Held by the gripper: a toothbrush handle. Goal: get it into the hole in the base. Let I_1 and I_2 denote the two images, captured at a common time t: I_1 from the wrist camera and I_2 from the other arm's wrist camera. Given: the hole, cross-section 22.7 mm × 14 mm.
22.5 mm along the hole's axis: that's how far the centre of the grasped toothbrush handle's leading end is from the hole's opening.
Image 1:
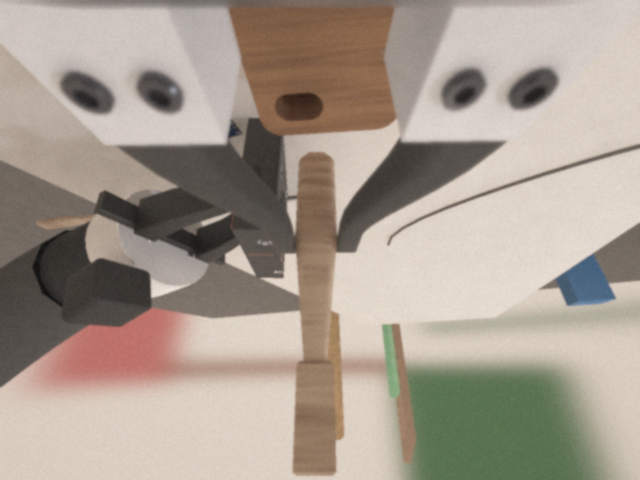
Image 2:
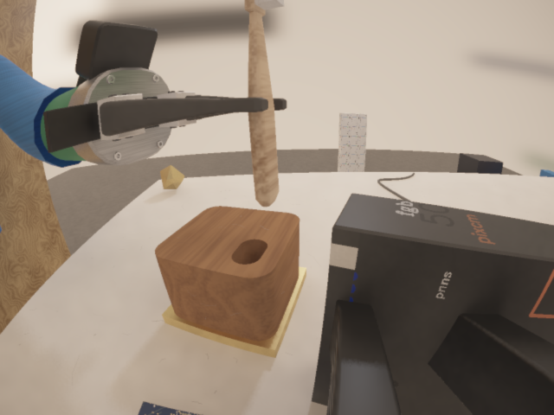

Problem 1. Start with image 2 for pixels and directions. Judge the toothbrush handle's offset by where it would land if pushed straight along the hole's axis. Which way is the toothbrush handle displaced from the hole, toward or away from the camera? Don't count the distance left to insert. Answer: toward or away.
away

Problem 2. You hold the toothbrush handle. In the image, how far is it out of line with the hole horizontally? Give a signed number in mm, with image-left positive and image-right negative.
-10.0 mm

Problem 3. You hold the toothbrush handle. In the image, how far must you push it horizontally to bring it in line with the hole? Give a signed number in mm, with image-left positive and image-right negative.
+10.0 mm

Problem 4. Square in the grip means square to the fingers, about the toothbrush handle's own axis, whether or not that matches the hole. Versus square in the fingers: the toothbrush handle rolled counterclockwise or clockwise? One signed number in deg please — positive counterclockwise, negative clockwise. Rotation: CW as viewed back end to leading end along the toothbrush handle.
0

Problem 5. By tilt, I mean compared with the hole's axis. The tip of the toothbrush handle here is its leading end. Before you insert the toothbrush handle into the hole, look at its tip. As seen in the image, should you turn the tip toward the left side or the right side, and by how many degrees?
The left side, 2 degrees

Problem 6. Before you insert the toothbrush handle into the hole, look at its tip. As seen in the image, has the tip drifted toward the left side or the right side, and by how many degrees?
The right side, 2 degrees

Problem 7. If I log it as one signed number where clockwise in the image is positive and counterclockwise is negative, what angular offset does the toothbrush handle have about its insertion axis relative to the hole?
4°

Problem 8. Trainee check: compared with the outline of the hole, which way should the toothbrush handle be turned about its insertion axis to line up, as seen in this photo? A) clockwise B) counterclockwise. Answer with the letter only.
B

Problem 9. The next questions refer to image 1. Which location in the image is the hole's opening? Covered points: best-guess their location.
x=299, y=107

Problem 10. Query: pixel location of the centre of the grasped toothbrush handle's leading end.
x=316, y=155

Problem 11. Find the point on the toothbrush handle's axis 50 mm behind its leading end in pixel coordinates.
x=315, y=257

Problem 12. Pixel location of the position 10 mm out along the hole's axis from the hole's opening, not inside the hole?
x=298, y=122

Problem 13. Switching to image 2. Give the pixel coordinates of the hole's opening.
x=250, y=250

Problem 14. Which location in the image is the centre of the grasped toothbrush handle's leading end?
x=268, y=202

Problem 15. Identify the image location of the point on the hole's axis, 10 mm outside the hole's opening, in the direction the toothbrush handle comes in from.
x=248, y=232

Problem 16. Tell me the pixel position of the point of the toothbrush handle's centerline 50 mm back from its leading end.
x=260, y=89

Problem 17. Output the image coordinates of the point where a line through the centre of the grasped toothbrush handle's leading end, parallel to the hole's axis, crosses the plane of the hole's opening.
x=270, y=245

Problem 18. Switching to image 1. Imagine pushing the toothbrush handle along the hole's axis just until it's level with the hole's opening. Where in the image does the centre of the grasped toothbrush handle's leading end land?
x=316, y=120

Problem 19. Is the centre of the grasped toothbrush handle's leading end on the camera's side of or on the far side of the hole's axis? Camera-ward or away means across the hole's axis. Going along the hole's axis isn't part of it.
Far side

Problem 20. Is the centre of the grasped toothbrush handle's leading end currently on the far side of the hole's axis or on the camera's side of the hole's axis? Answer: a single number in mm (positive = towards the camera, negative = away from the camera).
-6.8
